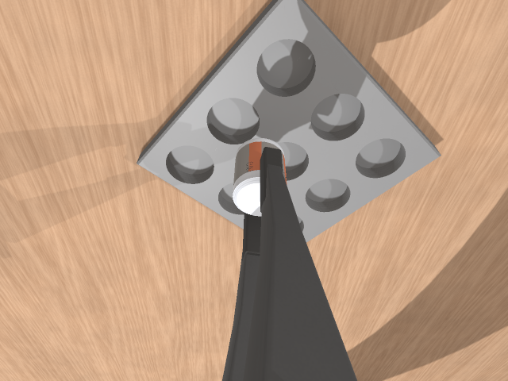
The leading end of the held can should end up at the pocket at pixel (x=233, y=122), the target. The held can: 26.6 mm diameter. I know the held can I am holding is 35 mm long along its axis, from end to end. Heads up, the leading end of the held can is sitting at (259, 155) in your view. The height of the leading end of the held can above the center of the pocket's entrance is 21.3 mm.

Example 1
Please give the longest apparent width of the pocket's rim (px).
53
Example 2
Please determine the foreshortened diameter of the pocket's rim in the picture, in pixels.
46
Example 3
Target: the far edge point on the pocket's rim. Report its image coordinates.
(233, 144)
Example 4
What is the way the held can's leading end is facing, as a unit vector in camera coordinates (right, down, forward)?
[0.01, -0.69, 0.72]
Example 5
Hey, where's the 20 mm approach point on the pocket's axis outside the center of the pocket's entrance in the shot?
(231, 141)
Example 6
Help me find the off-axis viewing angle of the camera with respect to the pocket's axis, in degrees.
30.3
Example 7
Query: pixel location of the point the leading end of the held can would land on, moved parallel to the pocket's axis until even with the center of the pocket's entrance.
(259, 134)
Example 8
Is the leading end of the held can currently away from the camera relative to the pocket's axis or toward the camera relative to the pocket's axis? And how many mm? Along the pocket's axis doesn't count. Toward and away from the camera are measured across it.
7.8 mm away
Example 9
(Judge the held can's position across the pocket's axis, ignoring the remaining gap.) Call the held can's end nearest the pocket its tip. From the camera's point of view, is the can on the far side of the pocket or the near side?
The far side
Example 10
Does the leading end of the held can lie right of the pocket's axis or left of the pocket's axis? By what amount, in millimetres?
15.7 mm right
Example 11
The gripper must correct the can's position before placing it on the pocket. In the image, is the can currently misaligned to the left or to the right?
To the right
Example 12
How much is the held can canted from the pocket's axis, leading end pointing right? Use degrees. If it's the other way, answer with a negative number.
0.4
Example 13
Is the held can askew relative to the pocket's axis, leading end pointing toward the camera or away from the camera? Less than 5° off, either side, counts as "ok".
ok
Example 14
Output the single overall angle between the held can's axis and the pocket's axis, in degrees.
2.8
